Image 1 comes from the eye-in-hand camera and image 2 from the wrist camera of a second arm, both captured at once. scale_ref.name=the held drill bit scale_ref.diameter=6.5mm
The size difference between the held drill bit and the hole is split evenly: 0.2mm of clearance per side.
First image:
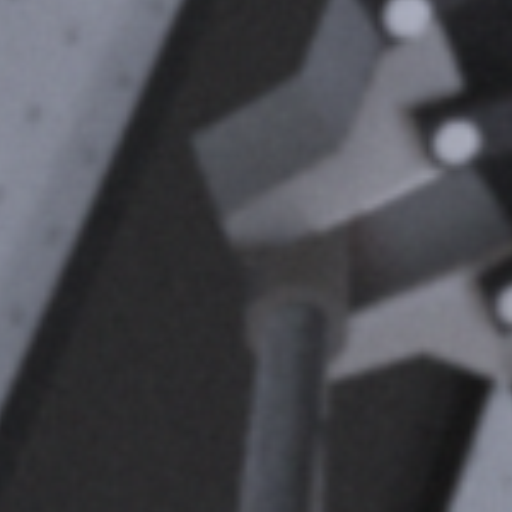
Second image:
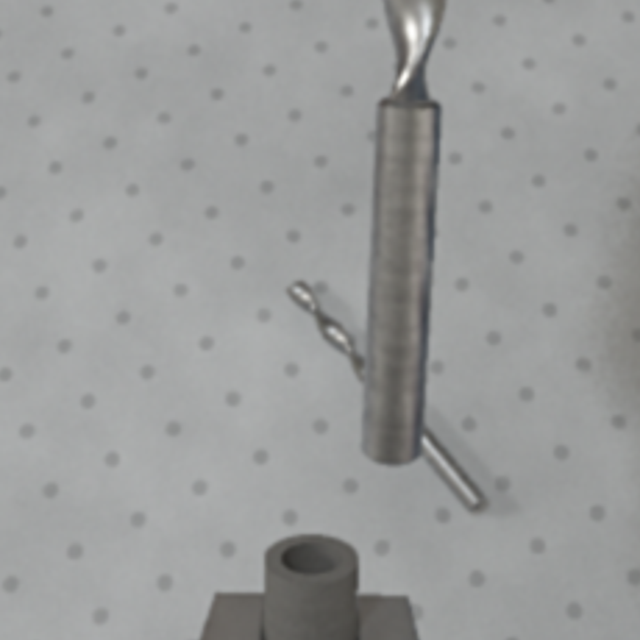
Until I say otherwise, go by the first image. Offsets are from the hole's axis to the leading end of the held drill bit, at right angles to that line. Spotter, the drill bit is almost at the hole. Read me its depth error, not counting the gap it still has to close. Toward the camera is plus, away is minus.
+8.9 mm
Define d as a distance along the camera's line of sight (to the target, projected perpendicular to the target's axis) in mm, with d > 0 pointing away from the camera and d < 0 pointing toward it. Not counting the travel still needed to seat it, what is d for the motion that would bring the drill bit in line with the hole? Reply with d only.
8.9
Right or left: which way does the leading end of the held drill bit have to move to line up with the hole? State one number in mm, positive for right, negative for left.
0.0
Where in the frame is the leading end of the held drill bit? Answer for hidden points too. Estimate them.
(297, 331)
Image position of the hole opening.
(297, 331)
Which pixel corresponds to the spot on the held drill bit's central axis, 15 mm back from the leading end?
(288, 424)
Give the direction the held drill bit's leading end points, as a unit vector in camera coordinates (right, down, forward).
[0.04, -0.42, 0.91]
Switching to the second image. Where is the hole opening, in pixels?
(311, 557)
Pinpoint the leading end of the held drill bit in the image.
(391, 455)
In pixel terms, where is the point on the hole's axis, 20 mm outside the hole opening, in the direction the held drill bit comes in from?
(313, 388)
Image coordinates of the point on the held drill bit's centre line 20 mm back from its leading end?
(400, 270)
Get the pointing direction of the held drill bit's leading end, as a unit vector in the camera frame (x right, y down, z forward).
[-0.04, 0.98, 0.20]
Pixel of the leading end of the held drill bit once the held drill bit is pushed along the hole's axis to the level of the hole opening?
(387, 575)
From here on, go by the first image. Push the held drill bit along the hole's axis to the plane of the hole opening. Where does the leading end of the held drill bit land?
(299, 254)
